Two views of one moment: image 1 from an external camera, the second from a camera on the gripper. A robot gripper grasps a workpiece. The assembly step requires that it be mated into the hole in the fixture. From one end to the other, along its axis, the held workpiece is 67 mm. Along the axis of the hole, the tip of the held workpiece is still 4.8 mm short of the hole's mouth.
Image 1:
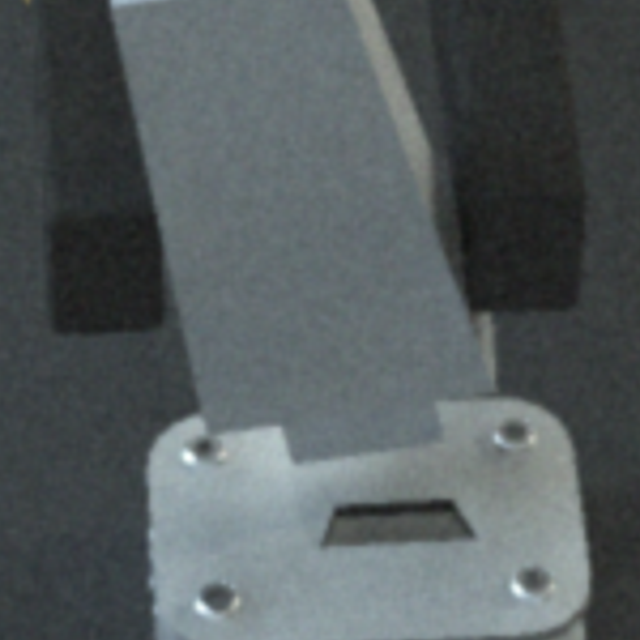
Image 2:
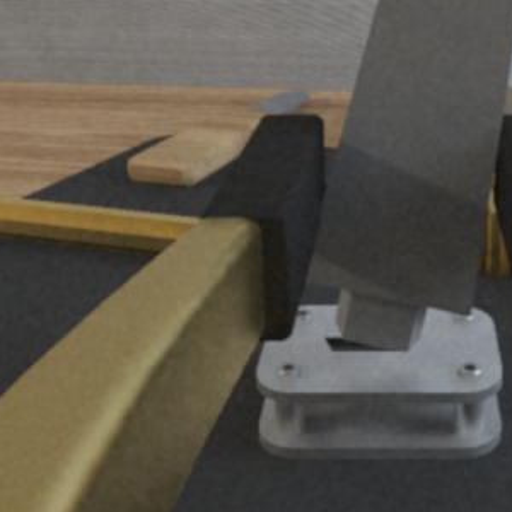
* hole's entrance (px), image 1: [396, 522]
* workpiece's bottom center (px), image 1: [368, 434]
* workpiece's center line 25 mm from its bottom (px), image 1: [317, 267]
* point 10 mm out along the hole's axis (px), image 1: [398, 453]
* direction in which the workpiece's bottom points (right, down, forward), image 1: [0.19, 0.56, 0.81]
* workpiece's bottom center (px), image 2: [375, 339]
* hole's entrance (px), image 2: [365, 344]
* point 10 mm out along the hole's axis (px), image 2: [364, 291]
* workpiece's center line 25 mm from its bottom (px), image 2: [406, 198]
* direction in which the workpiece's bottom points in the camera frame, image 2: [-0.21, 0.96, 0.19]
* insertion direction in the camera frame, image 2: [0.00, 0.97, 0.23]
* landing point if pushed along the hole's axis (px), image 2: [376, 365]
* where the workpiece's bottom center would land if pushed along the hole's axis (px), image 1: [368, 468]
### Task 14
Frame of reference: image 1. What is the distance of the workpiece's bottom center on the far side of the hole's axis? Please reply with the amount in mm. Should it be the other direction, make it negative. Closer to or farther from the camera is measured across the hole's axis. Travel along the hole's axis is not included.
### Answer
6.8
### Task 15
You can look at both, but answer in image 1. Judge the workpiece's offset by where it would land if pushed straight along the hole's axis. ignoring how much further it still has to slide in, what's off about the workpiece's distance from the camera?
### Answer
it's too far
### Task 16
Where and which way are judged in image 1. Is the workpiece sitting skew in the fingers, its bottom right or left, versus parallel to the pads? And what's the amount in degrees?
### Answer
12° right
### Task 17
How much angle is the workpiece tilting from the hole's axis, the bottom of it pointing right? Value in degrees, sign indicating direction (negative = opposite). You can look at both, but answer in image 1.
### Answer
12
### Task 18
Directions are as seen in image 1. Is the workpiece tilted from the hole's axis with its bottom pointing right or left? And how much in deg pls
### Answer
12° right
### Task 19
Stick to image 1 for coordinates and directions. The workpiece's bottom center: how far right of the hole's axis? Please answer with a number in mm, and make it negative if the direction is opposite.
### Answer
-2.8
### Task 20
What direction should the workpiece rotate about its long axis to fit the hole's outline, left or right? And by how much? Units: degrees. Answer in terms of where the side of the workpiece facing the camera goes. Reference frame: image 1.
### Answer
3° right
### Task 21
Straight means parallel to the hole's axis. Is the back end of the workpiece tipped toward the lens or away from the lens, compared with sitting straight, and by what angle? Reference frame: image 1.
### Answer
Toward the lens, 3°
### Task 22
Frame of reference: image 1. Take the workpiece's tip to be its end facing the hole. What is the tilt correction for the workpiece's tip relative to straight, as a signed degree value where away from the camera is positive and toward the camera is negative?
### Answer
-3°
